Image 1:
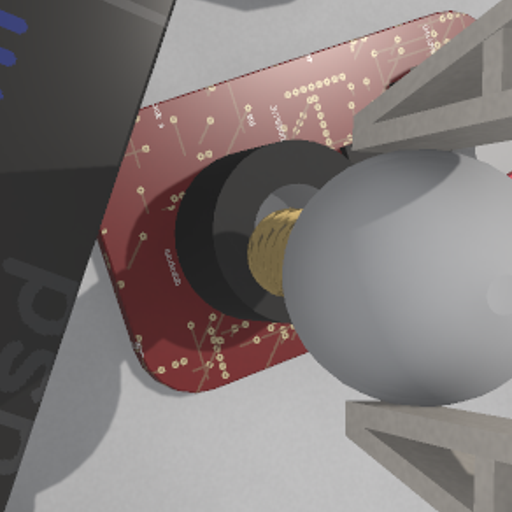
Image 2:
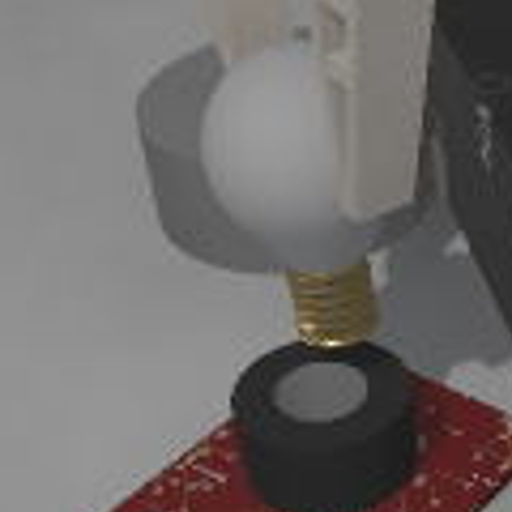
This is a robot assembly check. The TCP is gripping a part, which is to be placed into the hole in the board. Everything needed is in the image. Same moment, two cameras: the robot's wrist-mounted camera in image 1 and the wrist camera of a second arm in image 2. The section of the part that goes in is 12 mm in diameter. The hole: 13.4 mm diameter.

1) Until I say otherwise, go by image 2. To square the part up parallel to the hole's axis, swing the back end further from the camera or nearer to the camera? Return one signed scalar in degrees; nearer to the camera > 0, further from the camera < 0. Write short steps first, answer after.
If it were straight, the part would be seen about 54° from end-on
It's seen about 61° from end-on
Its back end leans 61 - 54 = 7° further from the camera, so its leading end points nearer to the camera
Answer: 7
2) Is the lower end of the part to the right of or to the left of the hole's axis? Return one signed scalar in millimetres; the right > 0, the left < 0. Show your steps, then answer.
Leading end at (339, 327), hole at (321, 390)
Gap along the axis ≈ 6.8 mm
Pushed straight in, it lands at (344, 365)
Its miss has a component of 26.9 px to the right
Scale that way ≈ 6.97 px/mm
Offset = 26.9 / 6.97 = 3.9 mm
Answer: 3.9
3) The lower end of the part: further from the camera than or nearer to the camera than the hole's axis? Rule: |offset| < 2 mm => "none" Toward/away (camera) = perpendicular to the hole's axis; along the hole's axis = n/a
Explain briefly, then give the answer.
Image 2: leading end at (339, 327), hole at (321, 390)
Image 1: leading end at (286, 251), hole at (298, 231)
Let g be the gap along the axis, d the offset away from image 2's camera, and s the offset to the right in image 2
s ≈ 3.9 mm
In image 2 it looks 8.5 mm out along the axis: 0.78 g + 0.62 d - 0.01 s = 8.5
In image 1 it looks 2.5 mm across the axis (down is positive): 0.87 d - 0.5 s = 2.5
Solving: g = 6.9 mm, d = 5.1 mm
Answer: Further
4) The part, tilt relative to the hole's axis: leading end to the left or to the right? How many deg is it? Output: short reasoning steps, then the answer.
Leading end at (339, 327)
30 mm back along its center line: (302, 129)
If it were straight, that would be at (312, 139)
The difference has a component of 8.6 px to the left
At about 7.75 px/mm, that's 8.6 / 7.75 = 1.1 mm
Its back end leans asin(1.1 / 30) = 2° that way, so its leading end points to the right
Answer: Right, 2°
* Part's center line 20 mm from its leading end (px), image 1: (374, 269)
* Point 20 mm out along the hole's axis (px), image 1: (385, 224)
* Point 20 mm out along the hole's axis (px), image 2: (302, 274)
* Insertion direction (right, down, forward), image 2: [0.06, 0.74, 0.67]
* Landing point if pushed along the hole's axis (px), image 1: (261, 253)
